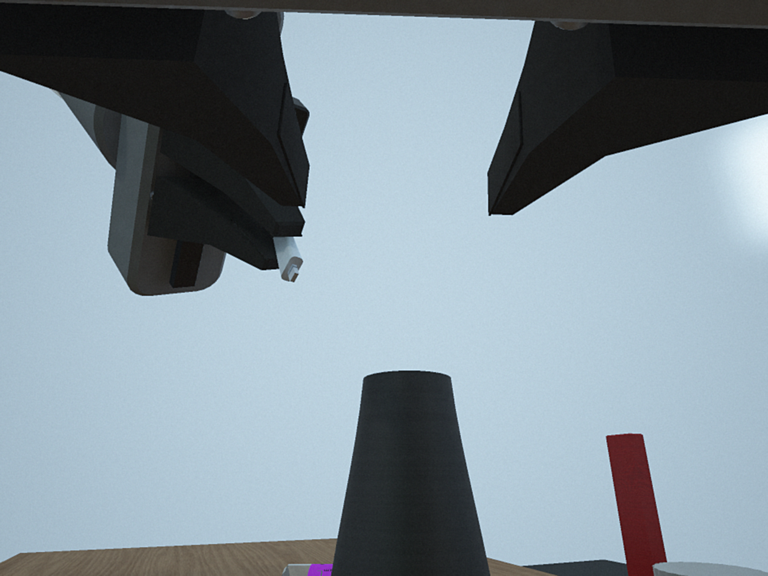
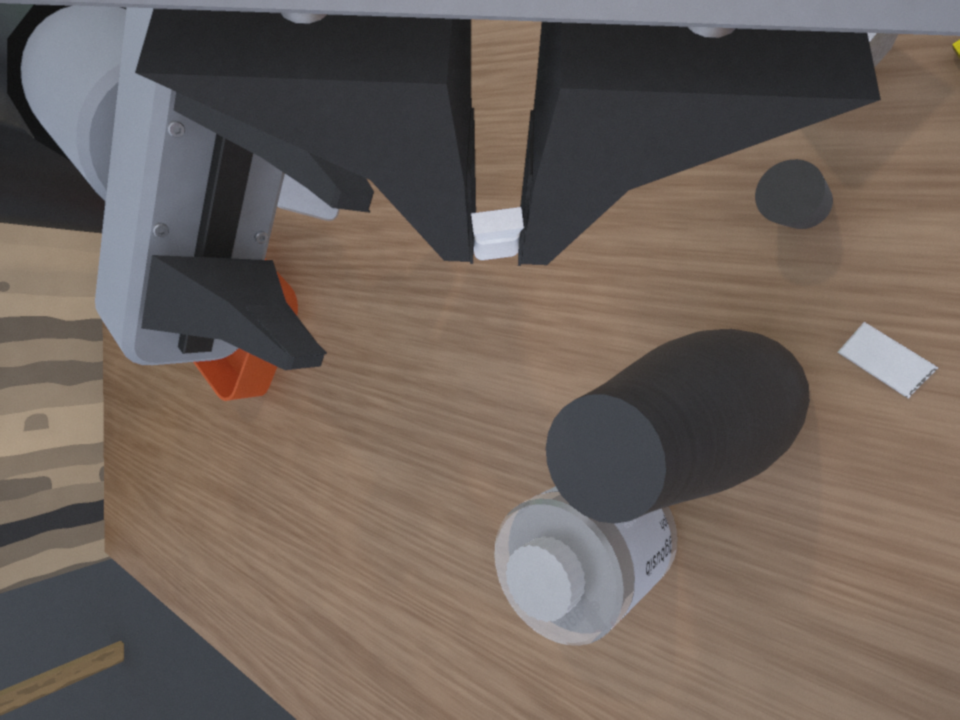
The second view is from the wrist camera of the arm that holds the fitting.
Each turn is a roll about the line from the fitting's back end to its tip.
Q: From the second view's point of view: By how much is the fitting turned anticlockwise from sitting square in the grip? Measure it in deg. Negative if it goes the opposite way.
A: 10
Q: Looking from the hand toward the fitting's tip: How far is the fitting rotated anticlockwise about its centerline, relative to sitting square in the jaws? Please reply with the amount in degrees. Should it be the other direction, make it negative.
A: 10
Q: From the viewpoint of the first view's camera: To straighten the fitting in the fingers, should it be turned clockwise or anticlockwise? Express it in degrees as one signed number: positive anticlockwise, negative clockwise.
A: 10
